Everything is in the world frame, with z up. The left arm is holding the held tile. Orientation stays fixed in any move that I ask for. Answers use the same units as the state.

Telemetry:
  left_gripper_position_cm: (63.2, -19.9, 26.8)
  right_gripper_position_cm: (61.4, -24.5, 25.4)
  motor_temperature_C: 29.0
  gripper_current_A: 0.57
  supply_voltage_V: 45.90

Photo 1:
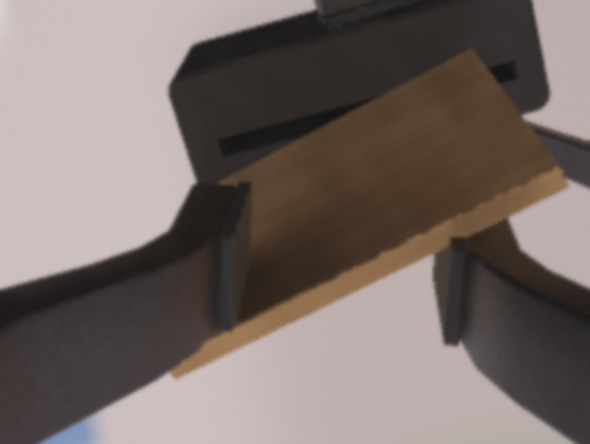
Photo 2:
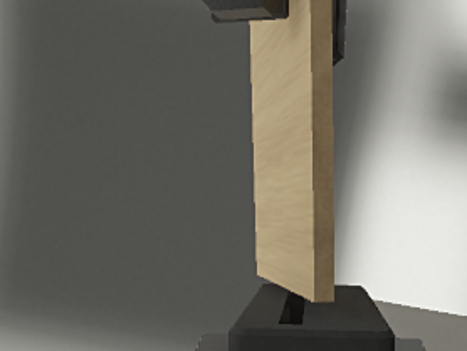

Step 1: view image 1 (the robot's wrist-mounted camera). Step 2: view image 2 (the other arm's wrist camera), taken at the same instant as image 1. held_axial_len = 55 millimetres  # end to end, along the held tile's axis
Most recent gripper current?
0.57 A
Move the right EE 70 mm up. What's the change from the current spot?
(0.0, 0.0, 7.0)
